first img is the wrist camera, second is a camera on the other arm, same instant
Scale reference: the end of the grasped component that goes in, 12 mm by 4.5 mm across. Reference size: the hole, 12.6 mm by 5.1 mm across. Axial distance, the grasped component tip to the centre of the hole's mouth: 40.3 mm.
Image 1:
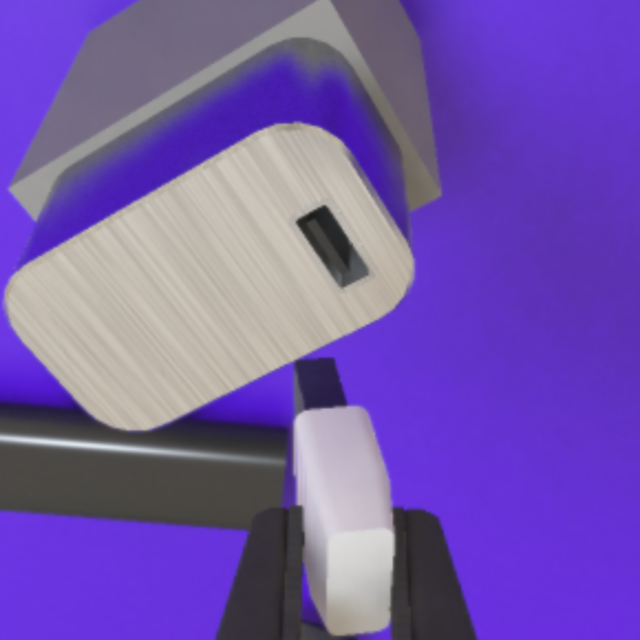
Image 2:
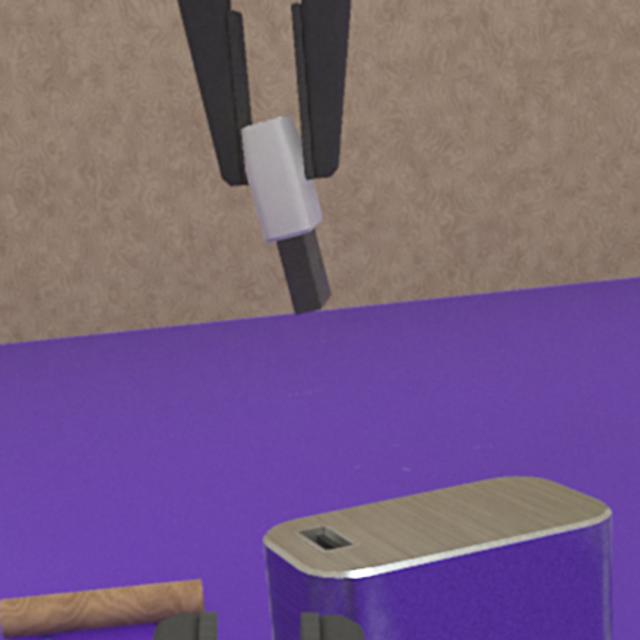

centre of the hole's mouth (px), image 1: (333, 247)
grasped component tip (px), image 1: (313, 402)
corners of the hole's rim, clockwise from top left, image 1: (294, 220), (326, 203), (371, 273), (340, 289)
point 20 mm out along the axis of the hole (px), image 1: (331, 325)
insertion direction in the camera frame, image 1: [0.00, -0.64, 0.77]
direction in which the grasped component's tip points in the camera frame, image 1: [-0.17, -0.61, 0.77]
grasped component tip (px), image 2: (314, 305)
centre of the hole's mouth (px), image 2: (325, 538)
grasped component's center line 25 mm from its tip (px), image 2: (273, 147)
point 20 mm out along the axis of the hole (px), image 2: (315, 425)
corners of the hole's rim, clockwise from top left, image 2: (297, 532), (324, 526), (354, 545), (326, 551)
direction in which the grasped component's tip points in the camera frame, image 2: [0.26, 0.91, 0.31]
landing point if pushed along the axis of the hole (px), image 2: (333, 543)
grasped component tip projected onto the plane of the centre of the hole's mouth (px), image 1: (320, 229)
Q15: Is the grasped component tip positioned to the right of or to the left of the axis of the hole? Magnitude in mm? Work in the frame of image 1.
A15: left, 2 mm
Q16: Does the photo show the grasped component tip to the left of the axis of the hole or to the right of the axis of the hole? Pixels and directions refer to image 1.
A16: left
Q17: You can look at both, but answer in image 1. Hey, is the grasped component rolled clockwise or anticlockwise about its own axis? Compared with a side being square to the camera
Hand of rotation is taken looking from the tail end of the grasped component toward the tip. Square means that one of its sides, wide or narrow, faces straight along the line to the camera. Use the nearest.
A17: clockwise
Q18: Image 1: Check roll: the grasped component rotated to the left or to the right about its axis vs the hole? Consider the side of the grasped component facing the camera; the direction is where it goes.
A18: right
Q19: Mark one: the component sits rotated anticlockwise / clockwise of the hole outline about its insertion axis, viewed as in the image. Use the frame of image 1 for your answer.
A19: clockwise
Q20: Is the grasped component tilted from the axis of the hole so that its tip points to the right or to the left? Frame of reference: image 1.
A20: left
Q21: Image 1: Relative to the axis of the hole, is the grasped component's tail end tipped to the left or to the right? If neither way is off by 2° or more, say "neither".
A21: right
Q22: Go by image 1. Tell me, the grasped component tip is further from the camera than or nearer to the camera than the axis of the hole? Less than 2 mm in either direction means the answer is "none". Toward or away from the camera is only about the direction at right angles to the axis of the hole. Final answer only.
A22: nearer
